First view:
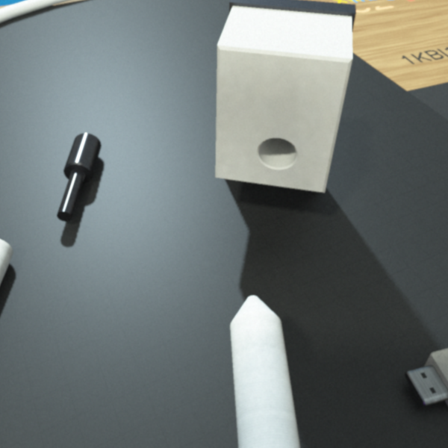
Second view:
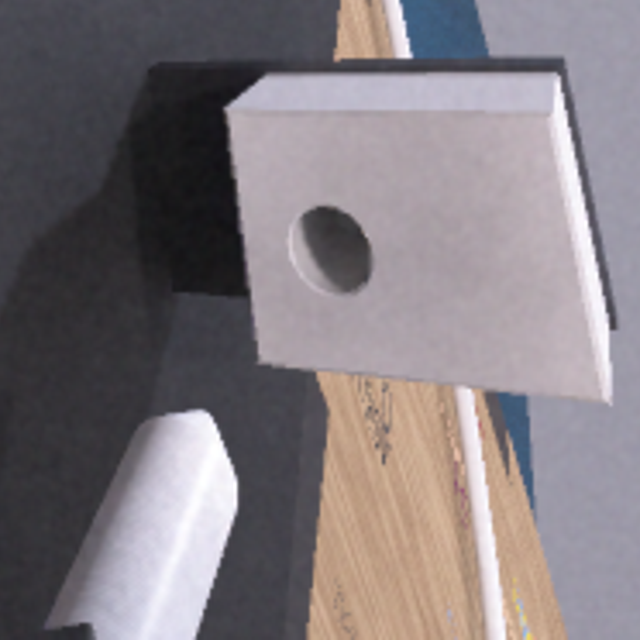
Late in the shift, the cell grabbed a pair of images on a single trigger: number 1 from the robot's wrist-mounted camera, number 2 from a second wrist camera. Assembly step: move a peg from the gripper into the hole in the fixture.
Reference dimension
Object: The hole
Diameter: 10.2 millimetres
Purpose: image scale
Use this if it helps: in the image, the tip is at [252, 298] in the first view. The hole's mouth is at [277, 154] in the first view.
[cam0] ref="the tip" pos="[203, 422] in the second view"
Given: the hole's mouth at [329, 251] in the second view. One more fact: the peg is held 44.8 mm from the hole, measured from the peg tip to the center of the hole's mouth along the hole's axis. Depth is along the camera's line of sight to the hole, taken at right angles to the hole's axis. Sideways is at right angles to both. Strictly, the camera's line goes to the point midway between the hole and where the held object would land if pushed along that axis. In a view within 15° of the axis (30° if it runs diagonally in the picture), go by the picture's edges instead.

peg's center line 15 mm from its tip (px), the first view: [260, 370]
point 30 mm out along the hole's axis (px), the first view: [264, 238]
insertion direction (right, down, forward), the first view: [0.19, -0.63, 0.75]
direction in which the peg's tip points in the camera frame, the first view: [-0.03, -0.66, 0.75]
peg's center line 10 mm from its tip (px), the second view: [167, 512]
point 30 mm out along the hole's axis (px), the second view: [267, 356]
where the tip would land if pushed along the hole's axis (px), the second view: [314, 246]
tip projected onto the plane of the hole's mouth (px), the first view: [275, 159]
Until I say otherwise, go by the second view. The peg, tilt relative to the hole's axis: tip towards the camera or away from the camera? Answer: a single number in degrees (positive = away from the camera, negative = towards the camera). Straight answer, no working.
-11
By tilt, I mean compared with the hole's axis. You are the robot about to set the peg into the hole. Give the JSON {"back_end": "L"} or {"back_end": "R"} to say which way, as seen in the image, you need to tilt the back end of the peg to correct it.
{"back_end": "L"}
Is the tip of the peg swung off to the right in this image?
No.
